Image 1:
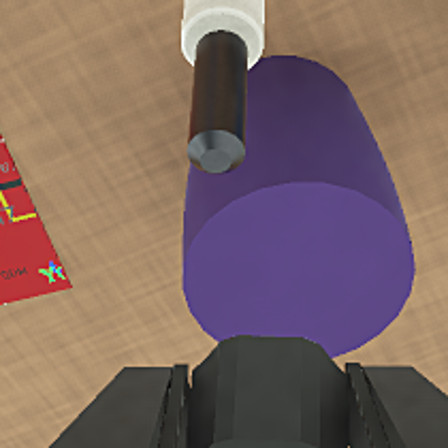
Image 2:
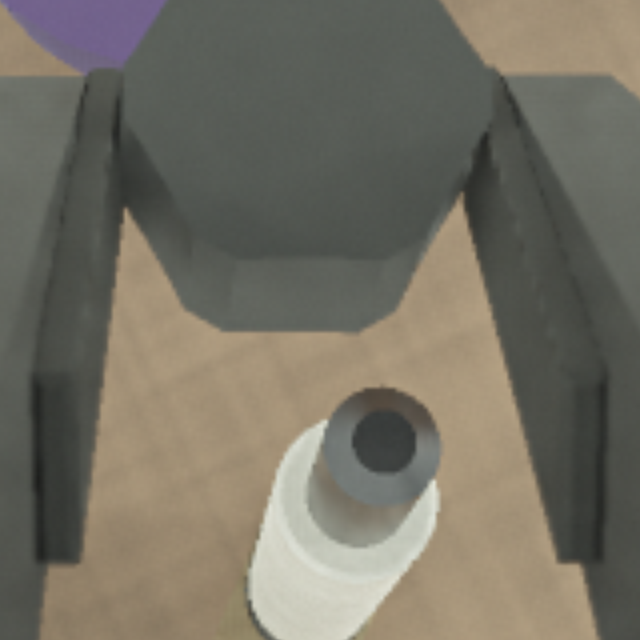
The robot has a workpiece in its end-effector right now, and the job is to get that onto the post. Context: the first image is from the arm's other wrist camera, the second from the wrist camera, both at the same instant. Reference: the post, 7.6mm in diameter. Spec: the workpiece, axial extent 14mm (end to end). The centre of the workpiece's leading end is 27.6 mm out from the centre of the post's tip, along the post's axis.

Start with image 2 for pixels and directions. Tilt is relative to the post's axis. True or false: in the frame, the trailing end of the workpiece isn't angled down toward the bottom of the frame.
True
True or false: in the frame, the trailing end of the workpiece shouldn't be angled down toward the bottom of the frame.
False
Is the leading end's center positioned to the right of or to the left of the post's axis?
Left
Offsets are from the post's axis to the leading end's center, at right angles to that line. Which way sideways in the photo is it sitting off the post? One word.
left
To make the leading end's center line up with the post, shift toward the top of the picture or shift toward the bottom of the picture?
Down
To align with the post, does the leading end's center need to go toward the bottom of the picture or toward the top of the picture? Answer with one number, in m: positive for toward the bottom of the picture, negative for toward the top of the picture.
0.0098
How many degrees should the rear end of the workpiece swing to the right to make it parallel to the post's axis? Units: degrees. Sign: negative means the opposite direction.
-2
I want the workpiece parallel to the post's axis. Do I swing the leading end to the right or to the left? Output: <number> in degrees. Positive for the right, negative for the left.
2
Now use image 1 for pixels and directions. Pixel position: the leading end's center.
[269, 377]
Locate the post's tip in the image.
[215, 161]
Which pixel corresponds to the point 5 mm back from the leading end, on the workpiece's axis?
[268, 413]
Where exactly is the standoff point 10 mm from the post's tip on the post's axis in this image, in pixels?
[212, 214]
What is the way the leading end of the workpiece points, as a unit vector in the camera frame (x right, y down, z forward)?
[0.06, -0.77, 0.64]
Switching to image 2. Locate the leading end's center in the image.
[287, 180]
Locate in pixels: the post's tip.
[384, 441]
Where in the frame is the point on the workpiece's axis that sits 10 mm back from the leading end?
[301, 118]
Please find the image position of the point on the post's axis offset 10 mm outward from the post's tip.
[398, 415]
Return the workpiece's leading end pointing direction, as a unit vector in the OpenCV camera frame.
[-0.03, 0.43, 0.90]
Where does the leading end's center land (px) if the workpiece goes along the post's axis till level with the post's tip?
[268, 289]
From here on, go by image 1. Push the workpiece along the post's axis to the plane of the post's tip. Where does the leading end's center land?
[270, 216]
